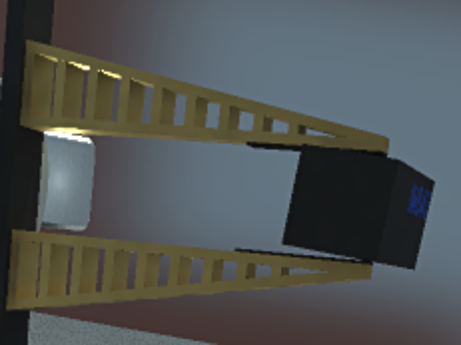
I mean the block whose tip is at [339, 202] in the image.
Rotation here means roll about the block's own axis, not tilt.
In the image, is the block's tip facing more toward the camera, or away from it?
toward

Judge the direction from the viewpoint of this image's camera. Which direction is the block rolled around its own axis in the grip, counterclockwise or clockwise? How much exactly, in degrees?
5° clockwise
